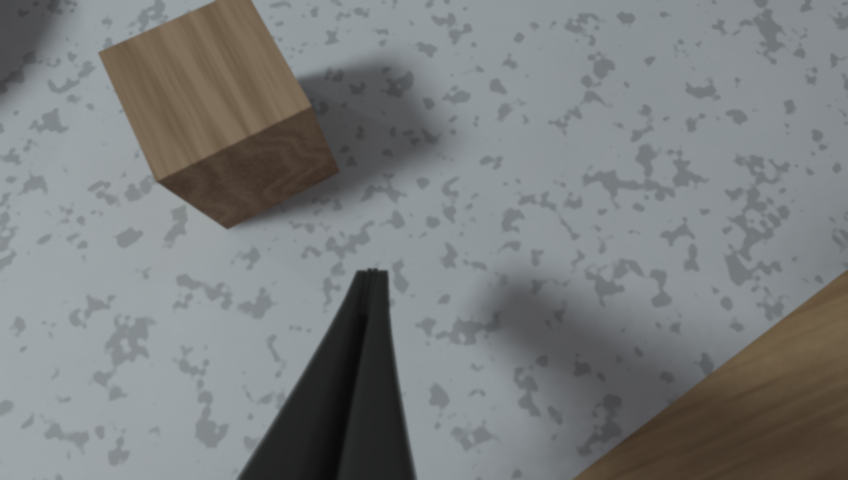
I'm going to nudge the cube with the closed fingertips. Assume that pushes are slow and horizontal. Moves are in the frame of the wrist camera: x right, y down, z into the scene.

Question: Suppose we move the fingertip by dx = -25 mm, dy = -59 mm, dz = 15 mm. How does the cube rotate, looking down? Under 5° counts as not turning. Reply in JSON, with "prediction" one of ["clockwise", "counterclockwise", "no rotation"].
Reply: {"prediction": "counterclockwise"}
